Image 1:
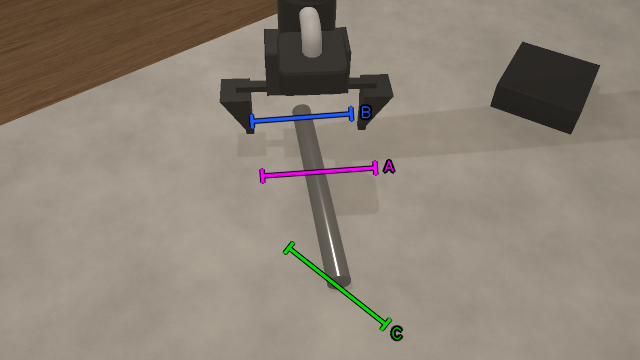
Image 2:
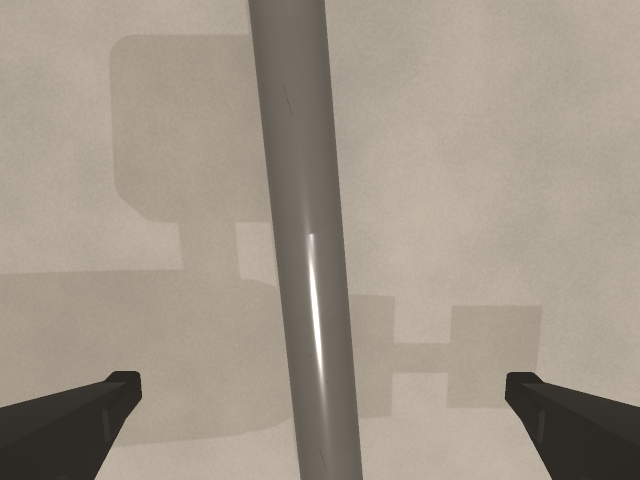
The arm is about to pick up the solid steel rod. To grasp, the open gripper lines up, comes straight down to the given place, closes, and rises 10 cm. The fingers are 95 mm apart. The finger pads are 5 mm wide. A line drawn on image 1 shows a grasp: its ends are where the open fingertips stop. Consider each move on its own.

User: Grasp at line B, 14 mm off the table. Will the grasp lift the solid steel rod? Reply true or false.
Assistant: false

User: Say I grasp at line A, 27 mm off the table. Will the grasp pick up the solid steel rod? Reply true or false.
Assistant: false
